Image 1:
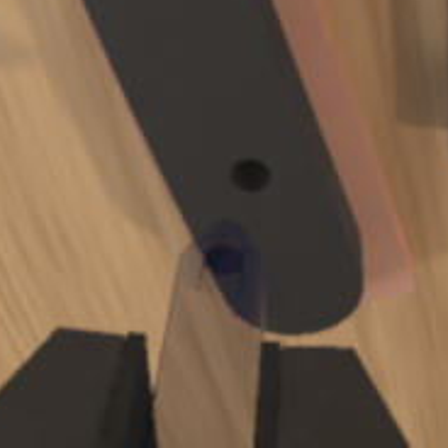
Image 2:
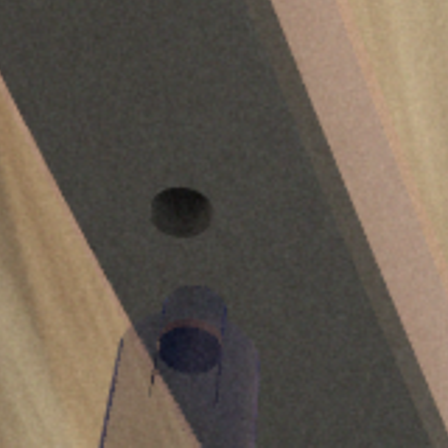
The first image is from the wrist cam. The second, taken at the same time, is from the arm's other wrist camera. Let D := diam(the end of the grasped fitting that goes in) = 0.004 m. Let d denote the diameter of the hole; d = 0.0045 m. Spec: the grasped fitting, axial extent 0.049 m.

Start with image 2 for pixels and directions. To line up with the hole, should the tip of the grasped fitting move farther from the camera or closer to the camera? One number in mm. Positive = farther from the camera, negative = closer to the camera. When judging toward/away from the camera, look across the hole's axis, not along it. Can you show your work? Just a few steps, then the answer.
Image 2: tip at [195, 307], hole at [181, 212]
Image 1: tip at [227, 233], hole at [250, 175]
Let g be the gap along the axis, d the offset away from image 2's camera, and s the offset to the right in image 2
s ≈ 1.5 mm
In image 2 it looks 6.0 mm out along the axis: 0.62 g + 0.79 d - 0.01 s = 6.0
In image 1 it looks 6.3 mm out along the axis: 0.57 g - 0.82 d + 0.02 s = 6.3
Solving: g = 10.3 mm, d = -0.5 mm
=> +0.5

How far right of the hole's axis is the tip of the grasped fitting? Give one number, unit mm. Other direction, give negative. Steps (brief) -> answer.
Tip at [195, 307], hole at [181, 212]
Gap along the axis ≈ 10.3 mm
Pushed straight in, it lands at [203, 210]
Its miss has a component of 21.5 px right
Scale that way ≈ 14.48 px/mm
Offset = 21.5 / 14.48 = 1.5 mm
=> +1.5
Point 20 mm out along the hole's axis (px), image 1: [232, 296]
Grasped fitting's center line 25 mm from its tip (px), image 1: [202, 429]
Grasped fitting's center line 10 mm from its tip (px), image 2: [181, 416]
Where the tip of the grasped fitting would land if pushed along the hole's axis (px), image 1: [236, 177]

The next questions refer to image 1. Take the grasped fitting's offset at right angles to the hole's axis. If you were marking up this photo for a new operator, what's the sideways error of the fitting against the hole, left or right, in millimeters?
Left, 1.5 mm

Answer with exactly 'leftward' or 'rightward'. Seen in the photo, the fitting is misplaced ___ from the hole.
leftward

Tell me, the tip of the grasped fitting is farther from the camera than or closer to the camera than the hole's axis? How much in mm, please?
Farther, 0.5 mm
